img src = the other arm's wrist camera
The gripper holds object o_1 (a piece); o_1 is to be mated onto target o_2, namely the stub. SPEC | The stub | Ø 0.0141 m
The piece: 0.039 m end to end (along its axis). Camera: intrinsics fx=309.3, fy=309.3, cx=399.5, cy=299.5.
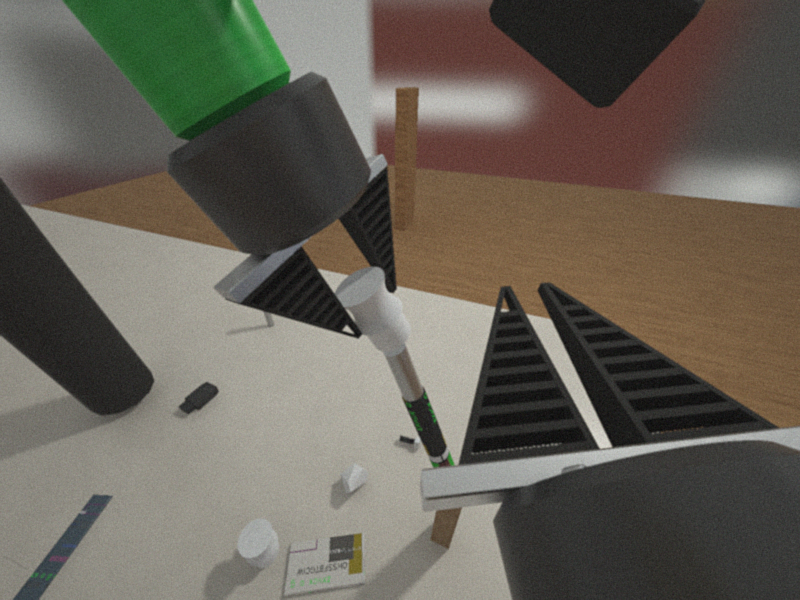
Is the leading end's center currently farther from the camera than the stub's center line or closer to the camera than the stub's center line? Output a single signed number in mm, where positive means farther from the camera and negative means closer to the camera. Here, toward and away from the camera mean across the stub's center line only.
-2

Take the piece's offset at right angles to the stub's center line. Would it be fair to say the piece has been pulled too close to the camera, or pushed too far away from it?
pulled

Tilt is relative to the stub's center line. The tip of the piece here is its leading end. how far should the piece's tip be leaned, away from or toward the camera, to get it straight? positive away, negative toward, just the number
-11°

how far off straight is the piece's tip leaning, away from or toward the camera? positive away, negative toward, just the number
+11°

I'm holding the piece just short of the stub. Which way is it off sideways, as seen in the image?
Right.

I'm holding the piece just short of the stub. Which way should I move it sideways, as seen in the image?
Left.

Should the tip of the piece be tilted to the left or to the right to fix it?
The tip should be tilted to the left.

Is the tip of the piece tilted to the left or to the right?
The tip is tilted to the right.

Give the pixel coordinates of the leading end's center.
(392, 335)

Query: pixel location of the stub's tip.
(394, 348)

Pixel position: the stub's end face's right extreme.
(405, 343)

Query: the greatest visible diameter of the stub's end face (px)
24

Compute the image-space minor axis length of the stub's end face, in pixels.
13

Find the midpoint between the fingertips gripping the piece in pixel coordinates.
(376, 312)

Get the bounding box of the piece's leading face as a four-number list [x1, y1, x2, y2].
[373, 319, 410, 352]

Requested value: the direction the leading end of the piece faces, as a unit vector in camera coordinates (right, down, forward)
[0.40, 0.69, 0.60]

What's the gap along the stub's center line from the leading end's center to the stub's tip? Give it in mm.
10 mm

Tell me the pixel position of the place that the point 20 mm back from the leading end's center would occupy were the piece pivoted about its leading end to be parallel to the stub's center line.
(380, 306)

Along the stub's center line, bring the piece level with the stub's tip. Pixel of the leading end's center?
(397, 349)
